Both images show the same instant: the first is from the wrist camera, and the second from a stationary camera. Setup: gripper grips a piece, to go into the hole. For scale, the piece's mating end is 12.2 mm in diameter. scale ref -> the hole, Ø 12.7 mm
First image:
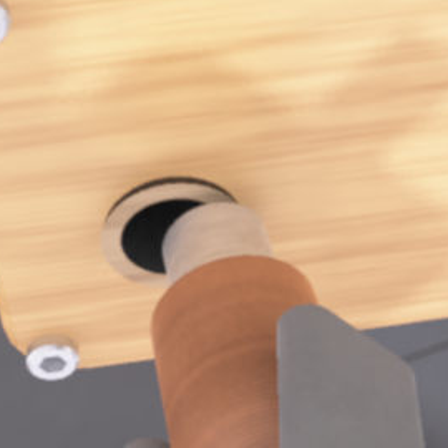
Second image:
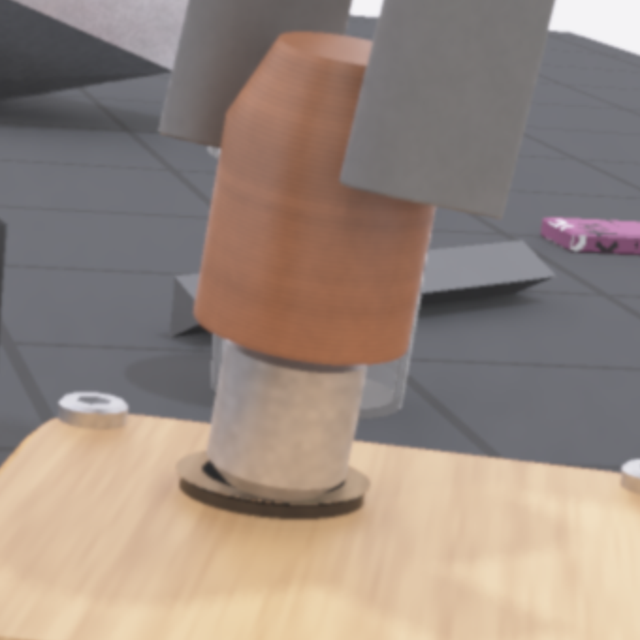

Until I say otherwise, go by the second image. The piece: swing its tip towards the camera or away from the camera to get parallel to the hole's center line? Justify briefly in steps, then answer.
If it were straight, the piece would be seen about 74° from end-on
It's seen about 70° from end-on
Its back end leans 74 - 70 = 4° towards the camera, so its tip points away from the camera
Answer: Towards

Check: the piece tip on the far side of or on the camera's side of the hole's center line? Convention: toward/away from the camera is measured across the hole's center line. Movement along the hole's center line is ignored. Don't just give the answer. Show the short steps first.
The second image: tip at (273, 481), hole at (273, 474)
The first image: tip at (212, 233), hole at (174, 237)
Let g be the gap along the axis, d the offset away from the second image's camera, and s the offset to the right in the second image
s ≈ 0.0 mm
In the second image it looks -0.6 mm out along the axis: 0.96 g + 0.27 d = -0.6
In the first image it looks 4.4 mm across the axis (right is positive): -1.0 d - 0.1 s = 4.4
Solving: g = 0.6 mm, d = -4.4 mm
Answer: Camera's side

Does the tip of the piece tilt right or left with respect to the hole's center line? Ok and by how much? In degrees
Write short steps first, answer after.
Tip at (273, 481)
30 mm back along its center line: (334, 144)
If it were straight, that would be at (307, 135)
The difference has a component of 27.5 px right
At about 12.15 px/mm, that's 27.5 / 12.15 = 2.3 mm
Its back end leans asin(2.3 / 30) = 4° that way, so its tip points left
Answer: 4° left

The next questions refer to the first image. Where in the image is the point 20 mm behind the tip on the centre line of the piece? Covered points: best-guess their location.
(245, 361)

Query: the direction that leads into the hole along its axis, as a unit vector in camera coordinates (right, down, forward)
[-0.12, -0.58, 0.80]

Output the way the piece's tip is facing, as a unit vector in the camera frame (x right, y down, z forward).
[-0.19, -0.50, 0.84]

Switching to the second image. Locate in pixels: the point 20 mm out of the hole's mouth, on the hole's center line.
(295, 251)

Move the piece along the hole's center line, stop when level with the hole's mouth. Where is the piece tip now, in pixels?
(272, 488)

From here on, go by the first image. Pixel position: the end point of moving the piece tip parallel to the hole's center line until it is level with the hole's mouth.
(211, 229)
